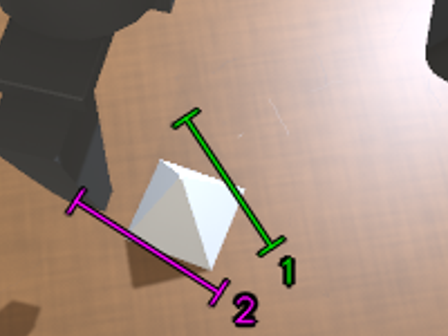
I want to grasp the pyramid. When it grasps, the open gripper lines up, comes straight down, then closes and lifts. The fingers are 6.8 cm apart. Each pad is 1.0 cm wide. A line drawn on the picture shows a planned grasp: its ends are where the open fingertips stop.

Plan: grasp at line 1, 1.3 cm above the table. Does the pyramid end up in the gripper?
No.
